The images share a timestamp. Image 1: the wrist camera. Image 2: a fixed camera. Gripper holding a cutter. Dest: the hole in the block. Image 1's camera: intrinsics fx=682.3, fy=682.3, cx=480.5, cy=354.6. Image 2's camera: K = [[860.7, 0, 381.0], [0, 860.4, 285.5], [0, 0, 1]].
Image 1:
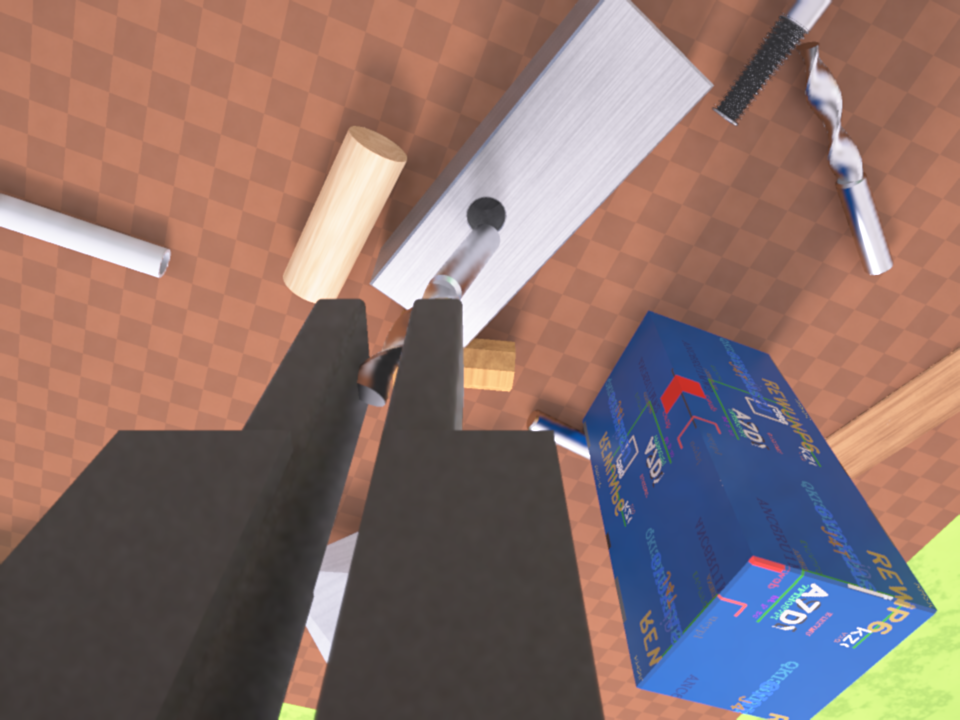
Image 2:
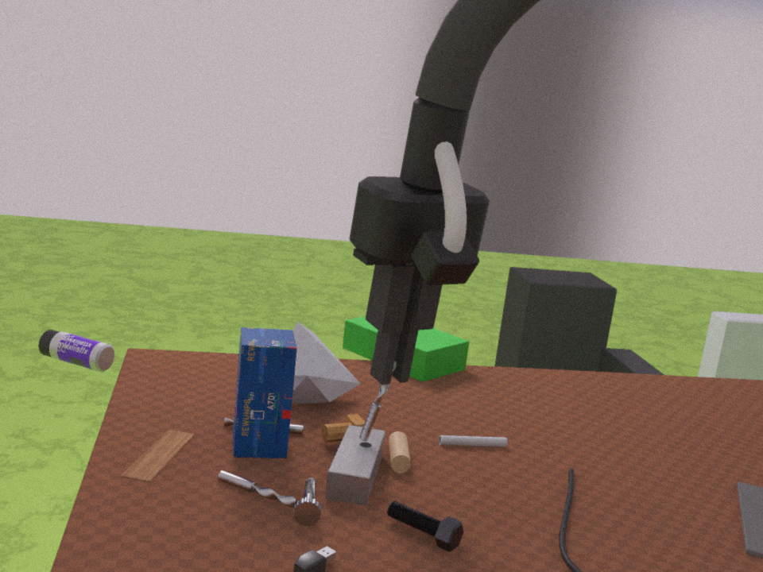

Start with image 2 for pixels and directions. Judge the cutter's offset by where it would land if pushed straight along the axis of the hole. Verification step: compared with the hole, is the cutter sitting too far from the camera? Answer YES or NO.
YES
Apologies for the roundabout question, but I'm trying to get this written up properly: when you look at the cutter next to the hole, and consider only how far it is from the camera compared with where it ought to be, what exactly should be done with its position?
Move it closer to the camera
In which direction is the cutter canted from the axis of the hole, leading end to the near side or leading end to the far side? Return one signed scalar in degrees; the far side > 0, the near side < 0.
-9.6
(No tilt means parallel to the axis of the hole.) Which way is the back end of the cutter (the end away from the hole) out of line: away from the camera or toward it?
Away from the camera
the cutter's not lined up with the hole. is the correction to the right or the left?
to the right
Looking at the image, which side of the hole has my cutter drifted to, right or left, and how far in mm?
Left, 2.4 mm
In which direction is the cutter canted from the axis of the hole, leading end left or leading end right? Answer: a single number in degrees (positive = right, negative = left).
-14.5
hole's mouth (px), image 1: (486, 216)
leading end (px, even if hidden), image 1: (486, 237)
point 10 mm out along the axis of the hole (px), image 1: (486, 232)
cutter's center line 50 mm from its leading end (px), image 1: (405, 341)
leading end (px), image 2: (363, 439)
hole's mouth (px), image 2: (365, 444)
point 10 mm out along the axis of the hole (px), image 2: (367, 433)
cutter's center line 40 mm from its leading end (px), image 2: (381, 392)
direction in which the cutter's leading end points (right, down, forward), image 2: [-0.36, 0.93, 0.08]
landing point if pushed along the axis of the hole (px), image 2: (362, 442)
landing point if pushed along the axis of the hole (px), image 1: (486, 233)
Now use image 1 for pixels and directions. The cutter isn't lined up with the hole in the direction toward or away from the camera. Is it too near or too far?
Too far
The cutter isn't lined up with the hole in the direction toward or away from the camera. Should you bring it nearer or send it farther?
Nearer
